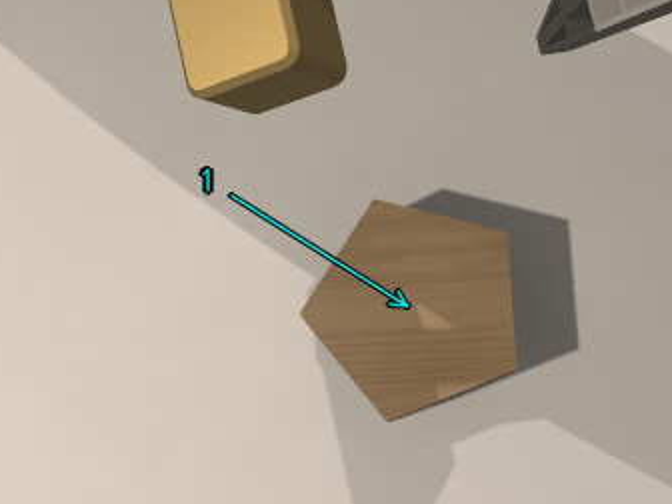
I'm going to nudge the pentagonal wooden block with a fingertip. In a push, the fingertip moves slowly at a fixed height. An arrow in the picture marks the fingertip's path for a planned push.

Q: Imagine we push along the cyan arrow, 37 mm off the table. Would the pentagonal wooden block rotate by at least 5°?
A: No
